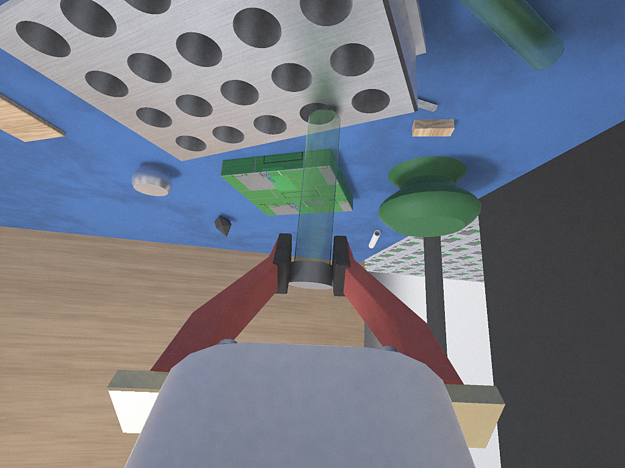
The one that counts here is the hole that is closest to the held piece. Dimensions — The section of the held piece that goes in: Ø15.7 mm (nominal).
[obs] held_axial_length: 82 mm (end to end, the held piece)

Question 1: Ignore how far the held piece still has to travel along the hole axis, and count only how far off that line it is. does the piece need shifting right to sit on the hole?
no

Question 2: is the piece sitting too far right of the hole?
yes

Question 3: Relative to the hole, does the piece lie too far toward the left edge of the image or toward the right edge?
It lies too far toward the right edge.

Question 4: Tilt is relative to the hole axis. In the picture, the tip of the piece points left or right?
right
